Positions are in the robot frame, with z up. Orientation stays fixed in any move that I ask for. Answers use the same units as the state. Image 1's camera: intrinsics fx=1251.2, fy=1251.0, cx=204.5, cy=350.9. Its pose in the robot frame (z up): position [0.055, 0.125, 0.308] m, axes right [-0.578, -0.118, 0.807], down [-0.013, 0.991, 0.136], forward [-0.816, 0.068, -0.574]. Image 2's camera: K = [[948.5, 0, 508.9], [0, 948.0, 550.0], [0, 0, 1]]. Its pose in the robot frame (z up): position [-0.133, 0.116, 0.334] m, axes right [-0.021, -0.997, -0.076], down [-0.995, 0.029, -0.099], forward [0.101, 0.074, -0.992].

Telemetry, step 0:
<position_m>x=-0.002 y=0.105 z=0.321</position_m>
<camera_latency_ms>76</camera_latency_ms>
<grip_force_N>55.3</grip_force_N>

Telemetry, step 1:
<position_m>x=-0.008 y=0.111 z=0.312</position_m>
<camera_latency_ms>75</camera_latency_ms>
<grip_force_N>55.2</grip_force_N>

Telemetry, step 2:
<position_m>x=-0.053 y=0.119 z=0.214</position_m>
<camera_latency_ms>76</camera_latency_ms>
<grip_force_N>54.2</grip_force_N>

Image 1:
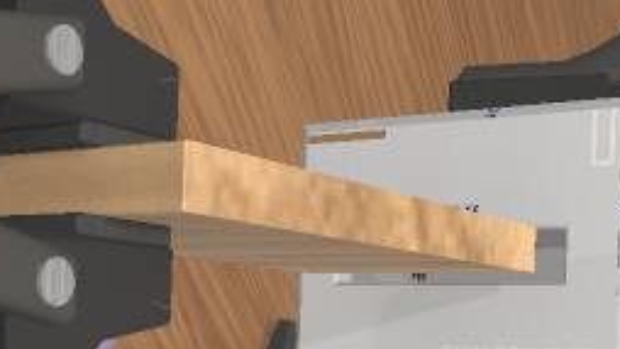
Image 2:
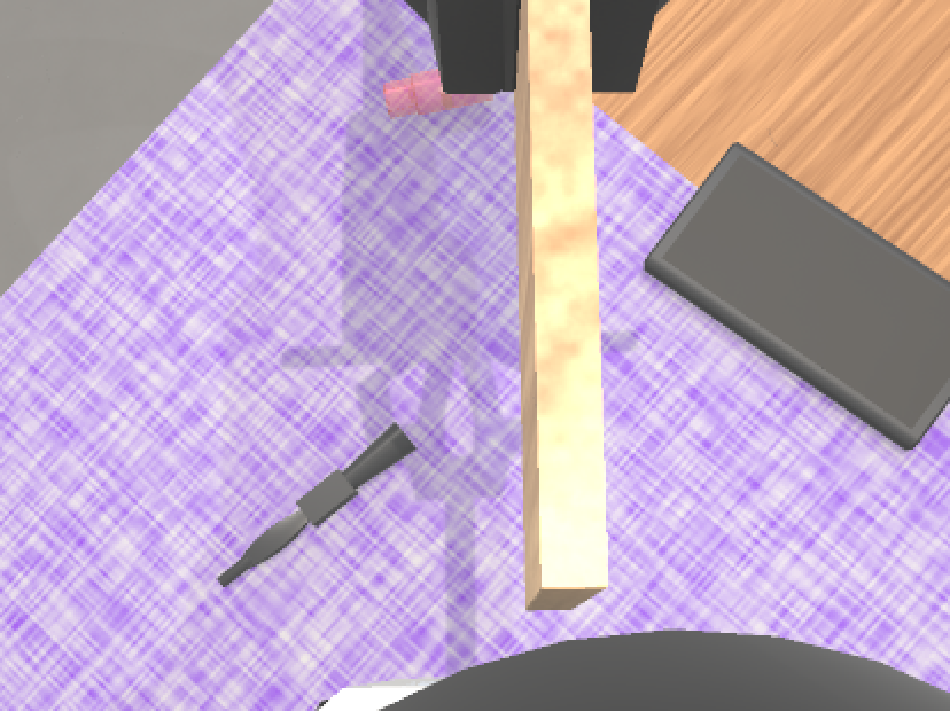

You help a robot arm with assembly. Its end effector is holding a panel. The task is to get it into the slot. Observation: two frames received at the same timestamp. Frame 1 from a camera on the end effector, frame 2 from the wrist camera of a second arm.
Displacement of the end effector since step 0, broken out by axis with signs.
x=-0.051 y=0.014 z=-0.107
